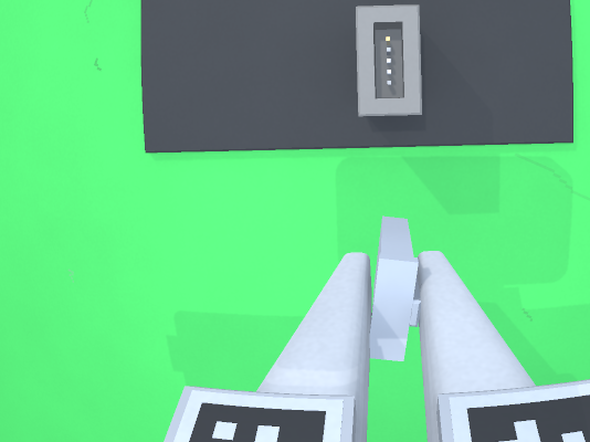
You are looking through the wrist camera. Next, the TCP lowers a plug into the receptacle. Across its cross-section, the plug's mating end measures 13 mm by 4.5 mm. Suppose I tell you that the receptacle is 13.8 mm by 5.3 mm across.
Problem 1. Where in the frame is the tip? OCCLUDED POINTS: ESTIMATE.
(390, 251)
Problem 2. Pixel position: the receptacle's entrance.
(388, 59)
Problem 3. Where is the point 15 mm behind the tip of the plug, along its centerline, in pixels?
(391, 280)
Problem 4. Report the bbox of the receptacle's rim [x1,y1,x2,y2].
[373, 21, 404, 98]
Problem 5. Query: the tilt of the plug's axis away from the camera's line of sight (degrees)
17°
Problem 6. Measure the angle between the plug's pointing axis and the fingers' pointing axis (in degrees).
18°
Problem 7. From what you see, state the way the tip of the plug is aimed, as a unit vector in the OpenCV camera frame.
[0.01, -0.09, 1.00]
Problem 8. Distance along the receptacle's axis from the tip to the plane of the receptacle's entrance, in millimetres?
Can't tell exactly from nearly end-on: roughly 0 to 10 mm. A side view would settle it.
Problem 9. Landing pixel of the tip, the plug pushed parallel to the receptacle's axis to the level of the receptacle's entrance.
(390, 246)
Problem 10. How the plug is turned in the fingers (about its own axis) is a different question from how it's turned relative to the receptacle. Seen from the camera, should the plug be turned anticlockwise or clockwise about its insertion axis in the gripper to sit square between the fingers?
Anticlockwise
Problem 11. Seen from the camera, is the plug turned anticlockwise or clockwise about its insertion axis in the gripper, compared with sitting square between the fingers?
Clockwise
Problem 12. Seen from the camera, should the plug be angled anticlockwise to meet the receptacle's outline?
Yes
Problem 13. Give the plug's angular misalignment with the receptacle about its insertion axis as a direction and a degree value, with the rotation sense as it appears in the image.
clockwise 8 deg
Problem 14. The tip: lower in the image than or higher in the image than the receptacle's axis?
Lower
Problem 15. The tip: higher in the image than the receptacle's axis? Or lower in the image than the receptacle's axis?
Lower
